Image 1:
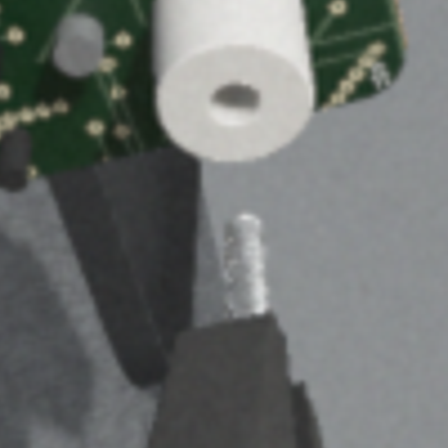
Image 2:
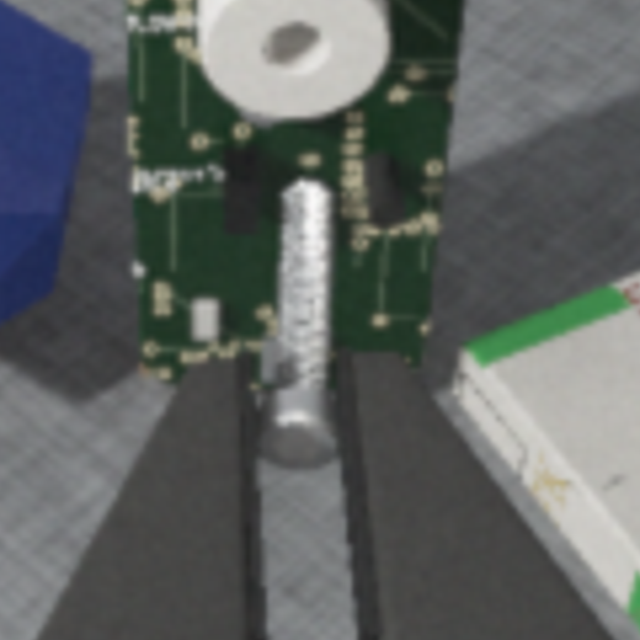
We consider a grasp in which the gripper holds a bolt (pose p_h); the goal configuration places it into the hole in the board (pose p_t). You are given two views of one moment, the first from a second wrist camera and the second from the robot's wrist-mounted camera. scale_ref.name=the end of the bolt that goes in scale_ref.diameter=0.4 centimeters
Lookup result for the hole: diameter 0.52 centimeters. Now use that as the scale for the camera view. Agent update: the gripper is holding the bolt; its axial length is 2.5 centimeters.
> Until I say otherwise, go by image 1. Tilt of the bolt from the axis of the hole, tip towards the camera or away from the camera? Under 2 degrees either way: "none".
away

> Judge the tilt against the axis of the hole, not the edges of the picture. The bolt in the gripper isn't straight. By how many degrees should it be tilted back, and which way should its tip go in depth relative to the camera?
6°, tip toward the camera

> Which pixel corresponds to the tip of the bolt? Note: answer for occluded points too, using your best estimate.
(243, 229)

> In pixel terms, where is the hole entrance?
(235, 104)

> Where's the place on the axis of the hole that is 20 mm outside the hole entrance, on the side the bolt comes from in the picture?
(245, 236)

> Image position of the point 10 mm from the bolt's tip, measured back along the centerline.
(247, 298)

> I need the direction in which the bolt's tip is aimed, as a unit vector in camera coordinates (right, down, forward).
[0.01, -0.60, 0.80]

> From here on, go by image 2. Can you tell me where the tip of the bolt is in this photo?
(310, 198)

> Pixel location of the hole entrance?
(296, 48)

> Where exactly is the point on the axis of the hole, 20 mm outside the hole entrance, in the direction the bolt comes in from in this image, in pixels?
(310, 206)

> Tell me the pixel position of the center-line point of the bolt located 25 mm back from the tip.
(298, 441)

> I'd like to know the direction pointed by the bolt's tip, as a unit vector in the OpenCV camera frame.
[0.09, -0.67, 0.74]

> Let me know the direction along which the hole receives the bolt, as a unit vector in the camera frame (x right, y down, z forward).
[-0.01, -0.67, 0.74]

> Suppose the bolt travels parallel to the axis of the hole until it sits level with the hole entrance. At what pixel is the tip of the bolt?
(296, 49)

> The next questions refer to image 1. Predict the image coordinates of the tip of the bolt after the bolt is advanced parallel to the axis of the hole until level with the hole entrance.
(234, 104)

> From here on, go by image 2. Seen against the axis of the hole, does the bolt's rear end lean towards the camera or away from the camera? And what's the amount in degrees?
towards, 1 degree
